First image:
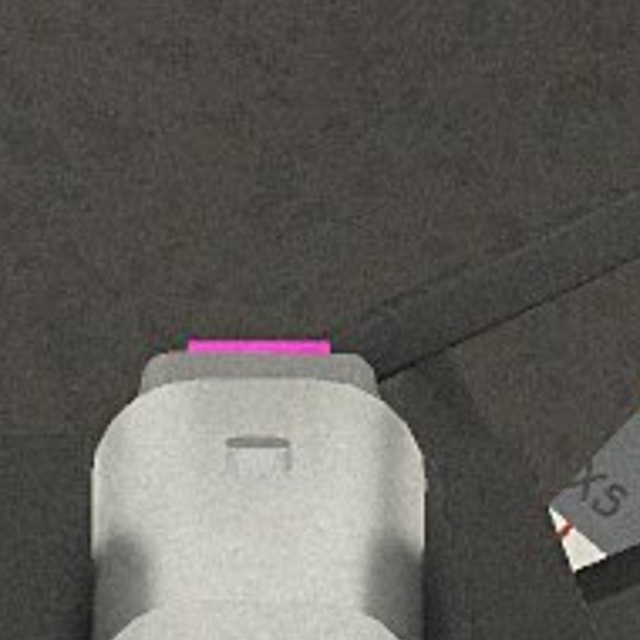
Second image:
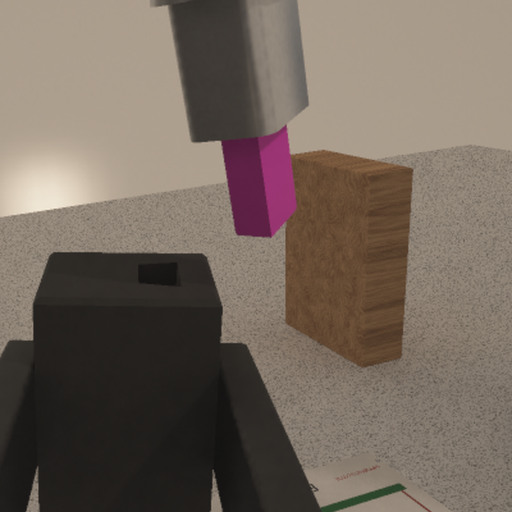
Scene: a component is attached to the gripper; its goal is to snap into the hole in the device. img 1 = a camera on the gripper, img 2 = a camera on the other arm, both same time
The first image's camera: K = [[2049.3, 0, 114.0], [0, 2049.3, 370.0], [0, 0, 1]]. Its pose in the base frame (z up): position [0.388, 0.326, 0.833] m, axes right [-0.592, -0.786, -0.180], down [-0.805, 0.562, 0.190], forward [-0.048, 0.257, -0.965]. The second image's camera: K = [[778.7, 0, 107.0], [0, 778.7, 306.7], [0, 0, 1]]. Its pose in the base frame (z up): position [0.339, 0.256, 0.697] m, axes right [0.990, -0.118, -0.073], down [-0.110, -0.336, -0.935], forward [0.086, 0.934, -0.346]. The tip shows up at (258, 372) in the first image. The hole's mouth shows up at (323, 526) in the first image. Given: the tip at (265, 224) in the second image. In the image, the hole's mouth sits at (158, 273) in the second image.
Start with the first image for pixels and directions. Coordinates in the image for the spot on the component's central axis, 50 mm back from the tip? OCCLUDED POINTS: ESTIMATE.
(257, 614)
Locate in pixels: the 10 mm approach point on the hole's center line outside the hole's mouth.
(308, 550)
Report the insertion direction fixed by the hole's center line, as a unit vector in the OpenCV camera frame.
[0.22, -0.12, 0.97]
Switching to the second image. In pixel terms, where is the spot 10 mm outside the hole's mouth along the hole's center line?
(160, 208)
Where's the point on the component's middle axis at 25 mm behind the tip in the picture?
(240, 43)
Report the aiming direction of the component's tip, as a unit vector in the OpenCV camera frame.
[0.21, 0.90, 0.38]
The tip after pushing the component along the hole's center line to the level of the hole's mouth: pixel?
(261, 280)
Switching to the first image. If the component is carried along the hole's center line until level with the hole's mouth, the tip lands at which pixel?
(272, 360)
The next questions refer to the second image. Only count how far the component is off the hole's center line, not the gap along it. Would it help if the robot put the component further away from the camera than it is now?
Yes
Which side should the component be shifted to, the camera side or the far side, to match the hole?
The far side, 1 mm.
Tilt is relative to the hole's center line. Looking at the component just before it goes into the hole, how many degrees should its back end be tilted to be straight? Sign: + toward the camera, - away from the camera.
-5°
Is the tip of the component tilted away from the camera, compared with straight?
Yes
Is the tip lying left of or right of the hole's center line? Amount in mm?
right, 15 mm
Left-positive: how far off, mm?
-15 mm
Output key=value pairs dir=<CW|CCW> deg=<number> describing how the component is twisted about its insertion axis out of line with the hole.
dir=CW deg=28
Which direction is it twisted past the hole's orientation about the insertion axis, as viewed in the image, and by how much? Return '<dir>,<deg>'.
clockwise,28
